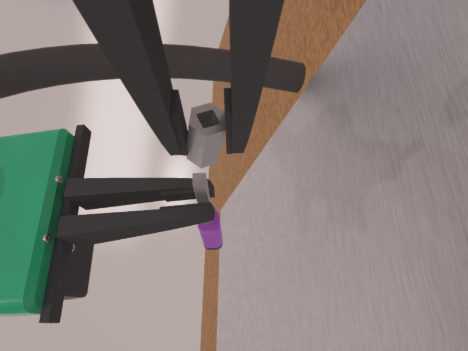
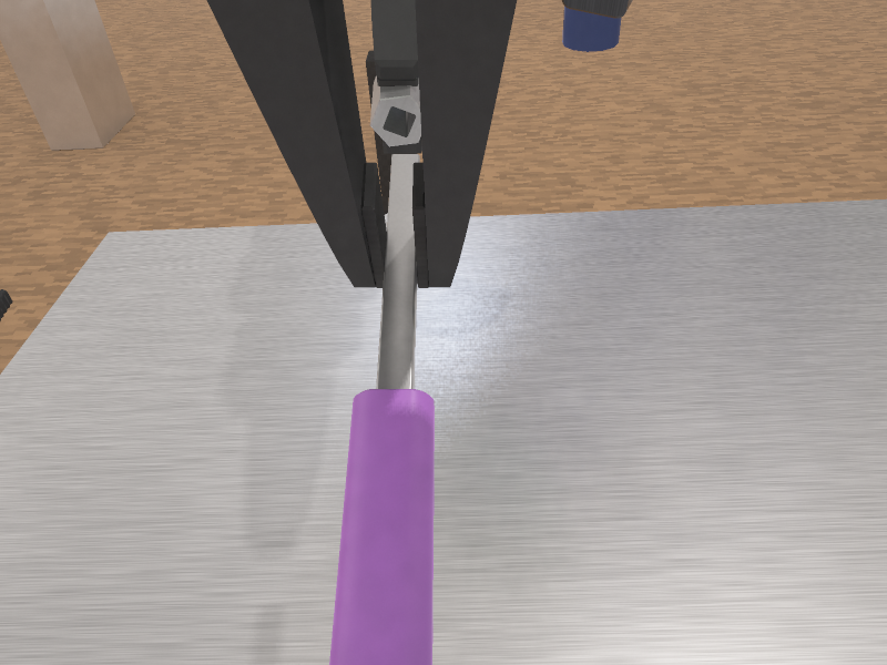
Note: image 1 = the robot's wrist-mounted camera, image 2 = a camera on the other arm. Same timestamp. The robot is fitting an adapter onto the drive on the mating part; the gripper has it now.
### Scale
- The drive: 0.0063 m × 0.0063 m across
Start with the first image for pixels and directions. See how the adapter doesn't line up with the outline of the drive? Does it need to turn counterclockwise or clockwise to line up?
clockwise
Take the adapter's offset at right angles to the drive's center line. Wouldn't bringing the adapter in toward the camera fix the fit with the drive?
Yes
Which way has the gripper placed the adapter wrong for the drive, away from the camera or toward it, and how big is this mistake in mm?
Away from the camera, 1.9 mm.
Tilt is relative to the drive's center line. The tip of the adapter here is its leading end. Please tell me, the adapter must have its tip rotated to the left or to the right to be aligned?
To the right.
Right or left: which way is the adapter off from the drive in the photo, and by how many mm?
Right, 3.9 mm
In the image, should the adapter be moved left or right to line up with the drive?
Left
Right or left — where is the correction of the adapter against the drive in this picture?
Left
